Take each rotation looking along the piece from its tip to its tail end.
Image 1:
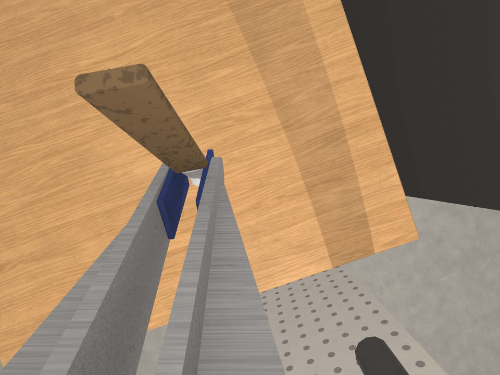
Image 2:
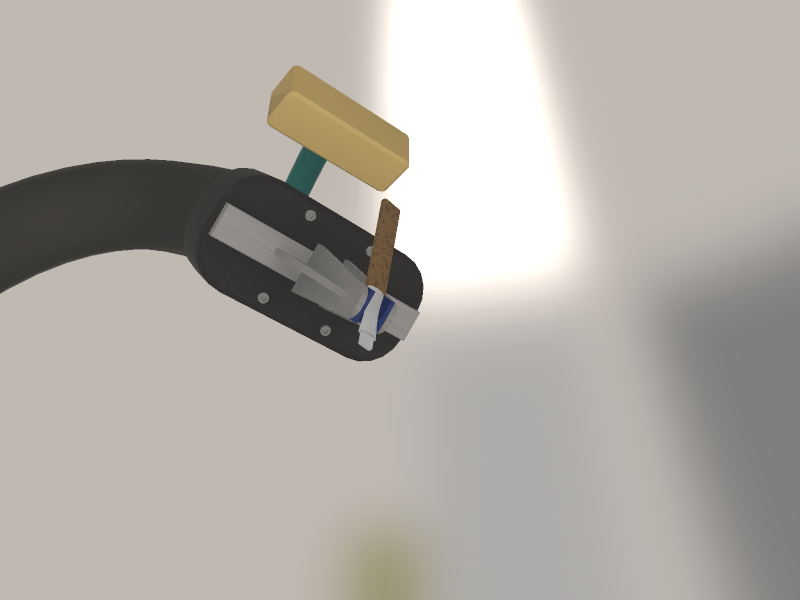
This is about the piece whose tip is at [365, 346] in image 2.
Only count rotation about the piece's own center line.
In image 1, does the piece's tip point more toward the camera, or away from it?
away

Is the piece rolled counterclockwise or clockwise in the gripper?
clockwise
